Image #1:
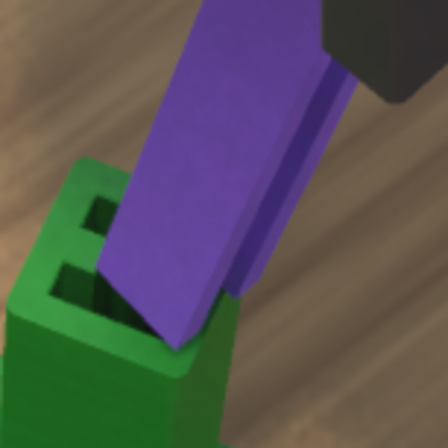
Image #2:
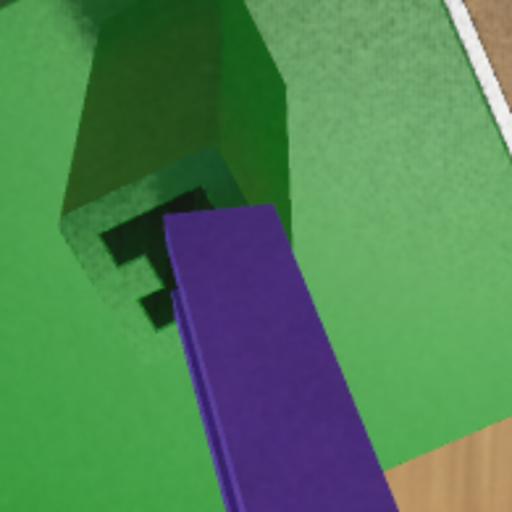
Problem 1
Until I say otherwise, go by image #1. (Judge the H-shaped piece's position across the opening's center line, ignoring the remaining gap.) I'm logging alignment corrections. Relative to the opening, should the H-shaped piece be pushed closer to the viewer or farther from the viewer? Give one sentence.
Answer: It should be pushed farther from the viewer.
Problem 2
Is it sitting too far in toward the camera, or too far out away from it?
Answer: Too far in toward the camera
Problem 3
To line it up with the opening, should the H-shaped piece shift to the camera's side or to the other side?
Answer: the other side
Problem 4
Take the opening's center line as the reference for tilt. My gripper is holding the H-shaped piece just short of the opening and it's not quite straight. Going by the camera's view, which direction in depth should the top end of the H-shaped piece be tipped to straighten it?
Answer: Away from the camera
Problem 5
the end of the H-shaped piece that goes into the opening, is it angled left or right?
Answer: left
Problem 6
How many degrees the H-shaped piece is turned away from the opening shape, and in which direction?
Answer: 23° clockwise
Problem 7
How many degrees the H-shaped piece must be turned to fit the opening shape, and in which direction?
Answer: 23° counterclockwise
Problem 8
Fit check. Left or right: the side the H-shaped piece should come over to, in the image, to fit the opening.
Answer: Left
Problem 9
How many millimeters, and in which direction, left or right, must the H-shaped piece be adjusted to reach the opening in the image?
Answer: 3.5 mm, left
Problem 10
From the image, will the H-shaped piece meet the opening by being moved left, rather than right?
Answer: Yes
